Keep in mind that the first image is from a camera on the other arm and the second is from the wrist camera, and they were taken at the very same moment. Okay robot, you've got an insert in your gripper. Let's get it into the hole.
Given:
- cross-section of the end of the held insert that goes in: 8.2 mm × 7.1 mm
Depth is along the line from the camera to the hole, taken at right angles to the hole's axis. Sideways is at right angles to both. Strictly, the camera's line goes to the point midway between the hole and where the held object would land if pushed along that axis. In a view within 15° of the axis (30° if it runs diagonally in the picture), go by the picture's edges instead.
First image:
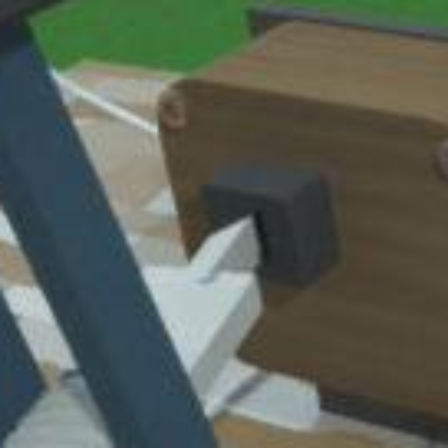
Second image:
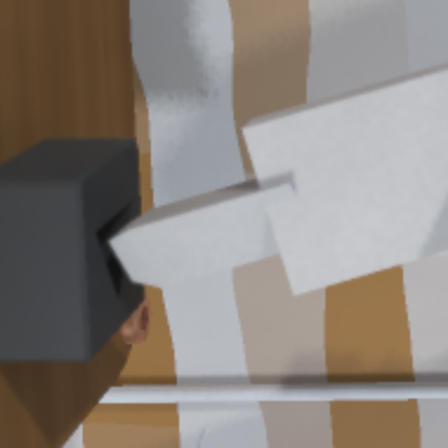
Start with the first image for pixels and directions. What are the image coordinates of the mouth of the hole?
(251, 235)
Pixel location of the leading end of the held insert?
(245, 230)
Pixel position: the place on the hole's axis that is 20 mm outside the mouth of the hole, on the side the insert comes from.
(161, 298)
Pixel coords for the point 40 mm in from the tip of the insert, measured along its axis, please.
(124, 399)
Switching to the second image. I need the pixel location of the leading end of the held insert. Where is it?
(122, 249)
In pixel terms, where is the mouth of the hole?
(115, 244)
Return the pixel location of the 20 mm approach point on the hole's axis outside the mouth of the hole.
(322, 244)
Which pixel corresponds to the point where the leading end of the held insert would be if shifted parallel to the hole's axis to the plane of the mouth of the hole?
(110, 249)
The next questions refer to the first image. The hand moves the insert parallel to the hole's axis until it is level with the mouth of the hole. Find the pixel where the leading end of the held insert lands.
(250, 227)
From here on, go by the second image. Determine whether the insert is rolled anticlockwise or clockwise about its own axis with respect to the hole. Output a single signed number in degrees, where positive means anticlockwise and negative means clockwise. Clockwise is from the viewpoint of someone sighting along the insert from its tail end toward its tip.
-3
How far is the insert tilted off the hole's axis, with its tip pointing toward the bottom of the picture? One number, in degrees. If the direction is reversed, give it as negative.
16
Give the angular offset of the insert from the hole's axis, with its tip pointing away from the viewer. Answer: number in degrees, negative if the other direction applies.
0
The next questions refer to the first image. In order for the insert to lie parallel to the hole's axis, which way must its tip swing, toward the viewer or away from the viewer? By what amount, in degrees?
Toward, 10°
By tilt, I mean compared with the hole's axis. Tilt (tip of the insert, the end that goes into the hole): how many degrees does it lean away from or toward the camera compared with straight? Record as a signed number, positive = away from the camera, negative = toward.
10°
